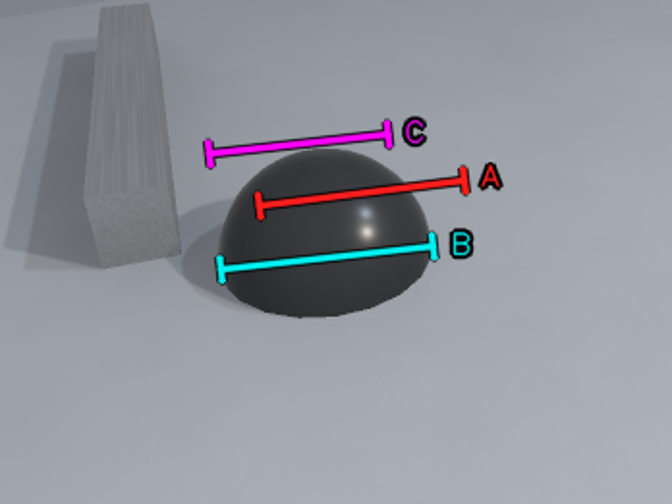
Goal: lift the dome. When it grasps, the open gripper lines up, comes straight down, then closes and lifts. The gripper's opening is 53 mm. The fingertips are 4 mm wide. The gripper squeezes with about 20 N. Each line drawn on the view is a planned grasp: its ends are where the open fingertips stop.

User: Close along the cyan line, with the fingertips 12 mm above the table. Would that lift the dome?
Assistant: No
